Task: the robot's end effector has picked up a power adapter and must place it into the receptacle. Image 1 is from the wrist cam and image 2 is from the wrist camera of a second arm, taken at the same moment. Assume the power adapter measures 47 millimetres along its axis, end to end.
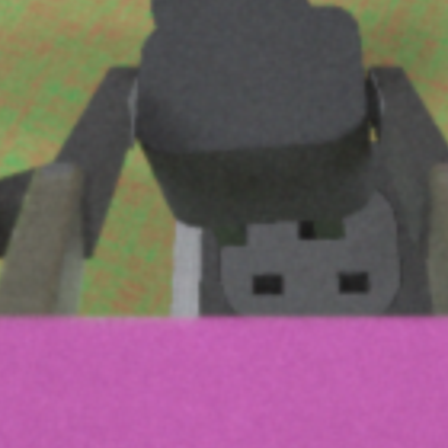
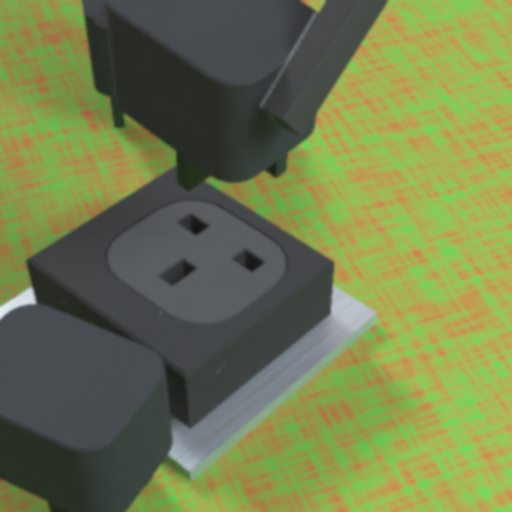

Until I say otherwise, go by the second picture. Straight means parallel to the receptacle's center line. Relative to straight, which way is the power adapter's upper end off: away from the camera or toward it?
Its upper end is off toward the camera.
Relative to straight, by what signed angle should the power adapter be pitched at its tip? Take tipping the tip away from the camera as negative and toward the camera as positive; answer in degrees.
+7°
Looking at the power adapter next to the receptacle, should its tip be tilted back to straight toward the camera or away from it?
Its tip should be tilted back toward the camera.
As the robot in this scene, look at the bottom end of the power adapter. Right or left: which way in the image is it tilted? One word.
left
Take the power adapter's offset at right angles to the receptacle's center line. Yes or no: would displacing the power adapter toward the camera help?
No
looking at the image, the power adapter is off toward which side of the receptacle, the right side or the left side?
the right side
